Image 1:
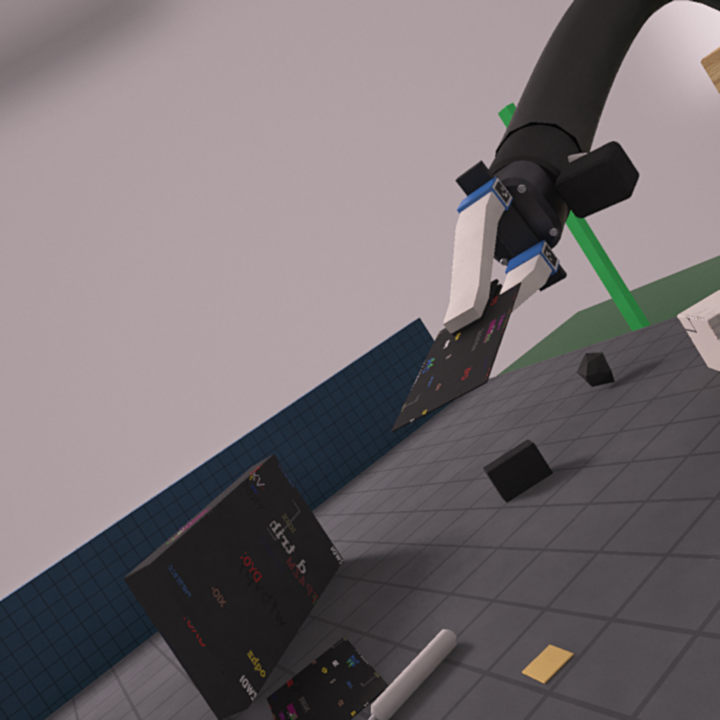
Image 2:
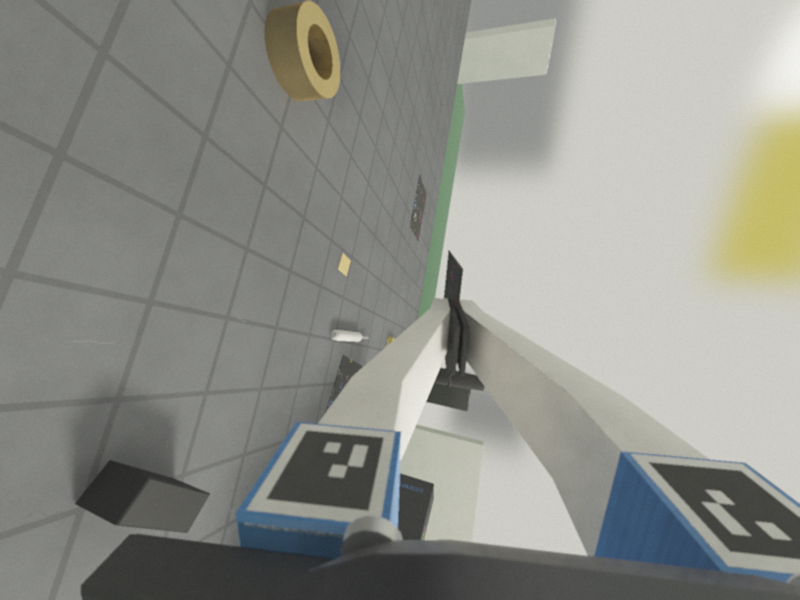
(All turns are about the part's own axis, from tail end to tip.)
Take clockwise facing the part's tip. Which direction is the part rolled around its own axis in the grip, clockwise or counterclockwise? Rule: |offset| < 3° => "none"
none
